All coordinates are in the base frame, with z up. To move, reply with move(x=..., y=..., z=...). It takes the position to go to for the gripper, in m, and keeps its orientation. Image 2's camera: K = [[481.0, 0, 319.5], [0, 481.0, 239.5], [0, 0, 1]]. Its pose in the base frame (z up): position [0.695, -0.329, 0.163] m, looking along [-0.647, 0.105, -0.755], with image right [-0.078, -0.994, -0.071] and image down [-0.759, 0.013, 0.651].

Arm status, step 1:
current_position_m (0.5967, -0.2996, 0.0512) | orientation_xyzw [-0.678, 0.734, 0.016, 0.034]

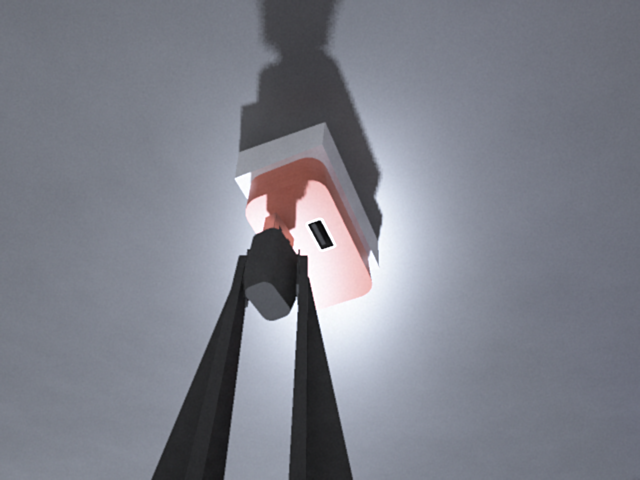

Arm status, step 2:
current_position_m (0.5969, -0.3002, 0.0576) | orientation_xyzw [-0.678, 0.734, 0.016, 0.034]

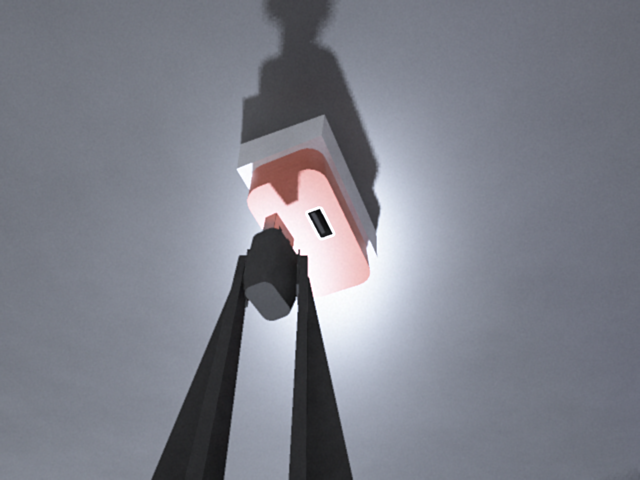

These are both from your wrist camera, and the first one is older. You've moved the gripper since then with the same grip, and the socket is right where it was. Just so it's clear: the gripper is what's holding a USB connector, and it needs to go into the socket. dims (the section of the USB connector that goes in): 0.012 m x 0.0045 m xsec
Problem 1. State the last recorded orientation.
[-0.678, 0.734, 0.016, 0.034]
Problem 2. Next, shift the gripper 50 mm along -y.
move(x=0.5969, y=-0.3502, z=0.0576)
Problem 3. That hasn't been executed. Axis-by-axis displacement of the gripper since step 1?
(0.0002, -0.0006, 0.0064)
